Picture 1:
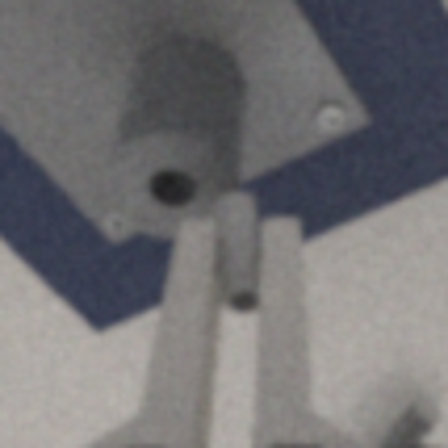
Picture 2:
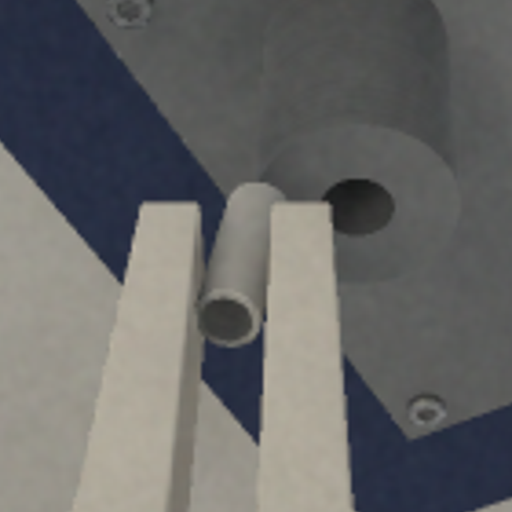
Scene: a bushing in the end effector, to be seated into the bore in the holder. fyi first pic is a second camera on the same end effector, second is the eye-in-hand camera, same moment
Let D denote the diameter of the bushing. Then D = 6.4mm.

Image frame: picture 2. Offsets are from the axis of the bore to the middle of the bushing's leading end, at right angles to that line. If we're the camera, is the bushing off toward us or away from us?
toward us

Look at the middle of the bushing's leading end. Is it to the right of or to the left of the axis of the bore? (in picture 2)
Left

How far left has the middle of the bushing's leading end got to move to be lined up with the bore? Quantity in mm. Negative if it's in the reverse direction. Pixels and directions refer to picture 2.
-10

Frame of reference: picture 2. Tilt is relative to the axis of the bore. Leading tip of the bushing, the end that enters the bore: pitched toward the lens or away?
Away

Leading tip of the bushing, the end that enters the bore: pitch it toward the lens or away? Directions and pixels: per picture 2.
Toward the lens
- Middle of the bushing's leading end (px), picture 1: (235, 205)
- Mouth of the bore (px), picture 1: (172, 188)
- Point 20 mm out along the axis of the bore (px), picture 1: (159, 271)
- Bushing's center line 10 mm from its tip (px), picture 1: (240, 252)
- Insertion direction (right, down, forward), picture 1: [0.00, -0.68, 0.73]
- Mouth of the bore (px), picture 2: (357, 207)
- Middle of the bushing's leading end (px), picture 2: (258, 209)
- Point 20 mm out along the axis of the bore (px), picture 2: (358, 341)
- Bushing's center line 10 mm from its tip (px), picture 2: (243, 262)
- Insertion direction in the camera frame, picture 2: [0.00, -0.68, 0.73]
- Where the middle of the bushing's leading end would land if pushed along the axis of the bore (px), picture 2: (259, 193)
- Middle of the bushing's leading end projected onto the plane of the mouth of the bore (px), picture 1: (236, 196)

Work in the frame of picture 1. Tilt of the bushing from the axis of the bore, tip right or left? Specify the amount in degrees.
7.5 degrees left

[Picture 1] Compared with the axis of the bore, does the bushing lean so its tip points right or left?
Left
